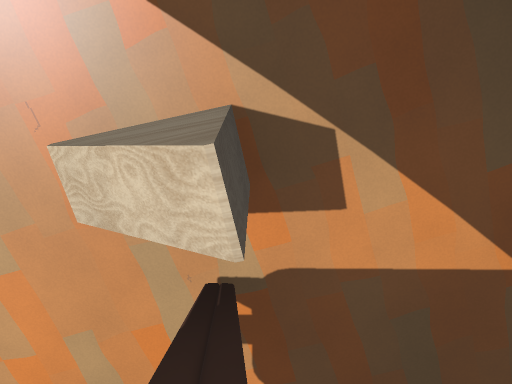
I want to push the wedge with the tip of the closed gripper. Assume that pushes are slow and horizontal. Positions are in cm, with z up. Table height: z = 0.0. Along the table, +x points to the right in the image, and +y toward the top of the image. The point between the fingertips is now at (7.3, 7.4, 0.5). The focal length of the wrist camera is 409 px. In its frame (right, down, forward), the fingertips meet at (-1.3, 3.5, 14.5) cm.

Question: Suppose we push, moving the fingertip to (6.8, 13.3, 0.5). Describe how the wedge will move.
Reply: It slides, and turns counterclockwise by about 35° (seen from above).

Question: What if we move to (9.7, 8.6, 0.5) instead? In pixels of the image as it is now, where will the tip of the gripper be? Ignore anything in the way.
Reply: (290, 259)

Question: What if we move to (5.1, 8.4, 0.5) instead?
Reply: (156, 263)

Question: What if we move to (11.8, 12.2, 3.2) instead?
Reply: (384, 190)

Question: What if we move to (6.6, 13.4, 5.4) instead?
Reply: (150, 169)

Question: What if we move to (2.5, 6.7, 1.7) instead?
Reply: (73, 327)
